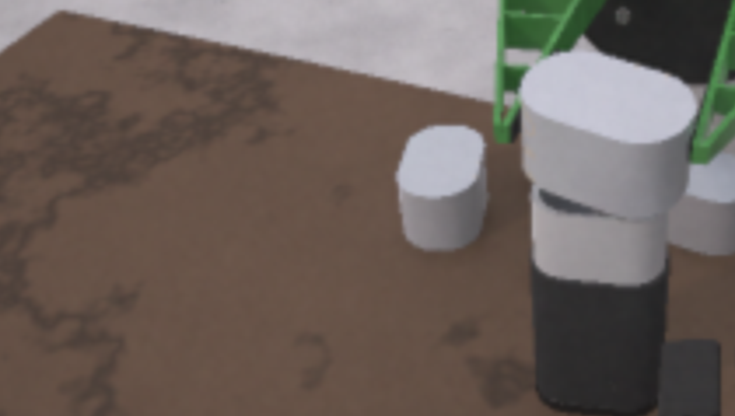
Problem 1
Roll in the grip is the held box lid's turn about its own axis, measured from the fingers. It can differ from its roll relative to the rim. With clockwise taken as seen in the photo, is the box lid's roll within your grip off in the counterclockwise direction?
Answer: No
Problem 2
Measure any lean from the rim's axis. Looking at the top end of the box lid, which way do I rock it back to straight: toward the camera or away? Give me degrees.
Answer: Away from the camera, 5.7°
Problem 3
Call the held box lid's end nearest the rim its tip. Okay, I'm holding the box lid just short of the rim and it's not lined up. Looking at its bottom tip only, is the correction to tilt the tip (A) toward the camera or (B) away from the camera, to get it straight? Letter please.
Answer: A
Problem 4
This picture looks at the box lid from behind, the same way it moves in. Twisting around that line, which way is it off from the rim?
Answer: Clockwise.
